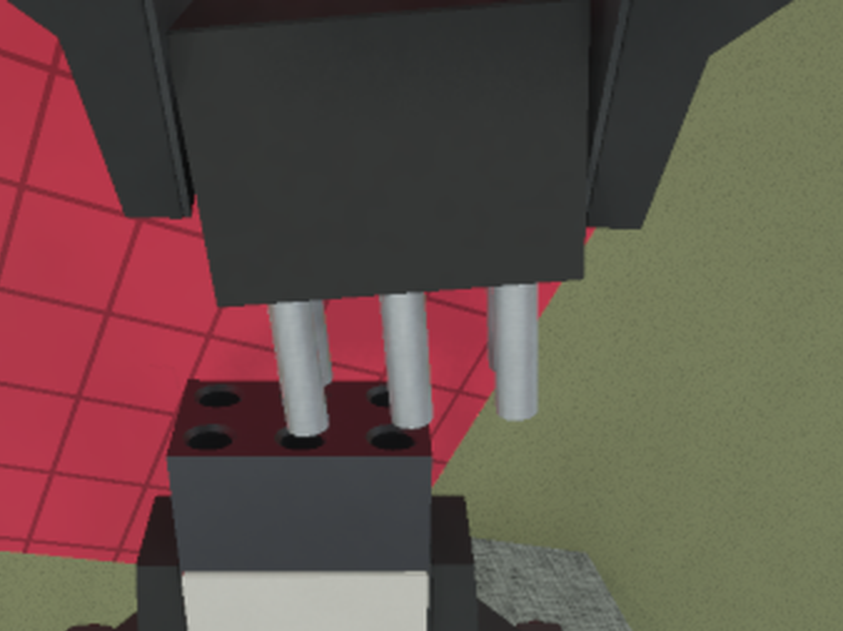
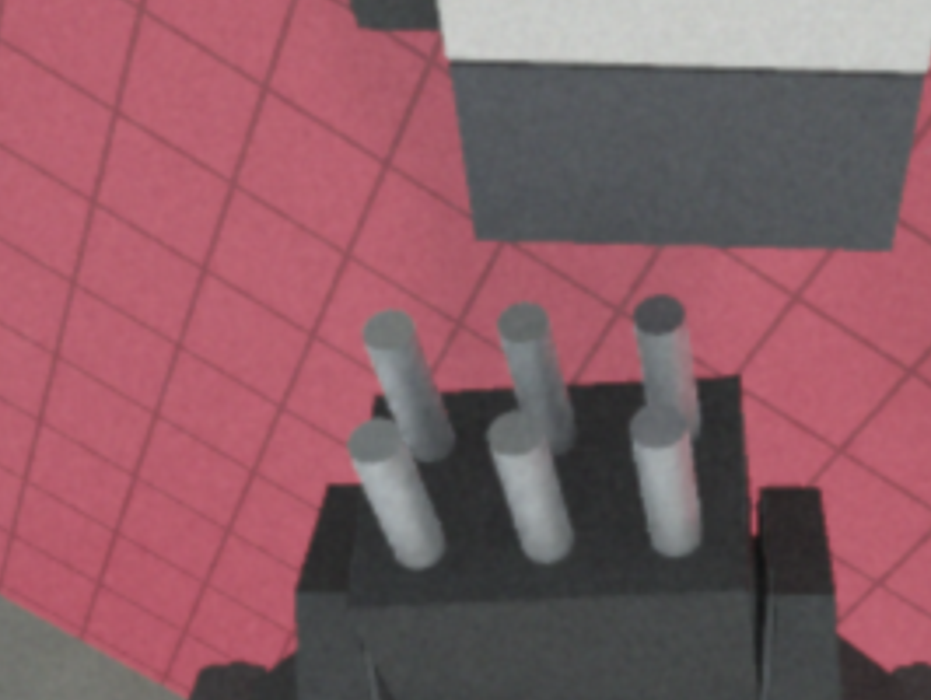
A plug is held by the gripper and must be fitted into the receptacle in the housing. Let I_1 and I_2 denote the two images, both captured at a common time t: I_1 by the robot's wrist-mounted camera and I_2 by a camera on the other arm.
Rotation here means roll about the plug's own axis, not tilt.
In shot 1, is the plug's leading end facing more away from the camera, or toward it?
Away

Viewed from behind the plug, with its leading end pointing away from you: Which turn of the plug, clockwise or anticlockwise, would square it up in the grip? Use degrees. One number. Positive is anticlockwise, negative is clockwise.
0

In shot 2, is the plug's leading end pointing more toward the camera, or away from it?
Toward
